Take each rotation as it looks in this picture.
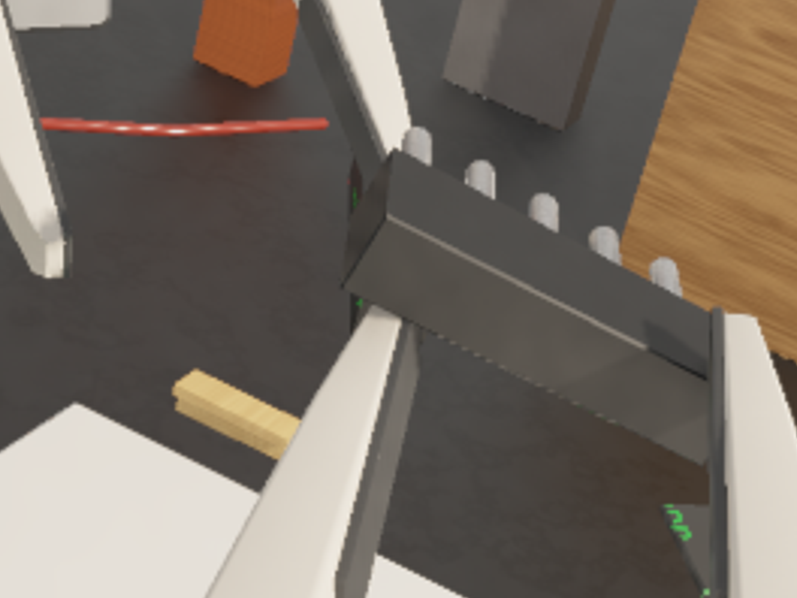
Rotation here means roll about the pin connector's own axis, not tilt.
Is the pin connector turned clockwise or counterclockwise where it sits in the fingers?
Clockwise
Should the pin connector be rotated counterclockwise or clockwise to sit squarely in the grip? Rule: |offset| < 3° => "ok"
Counterclockwise
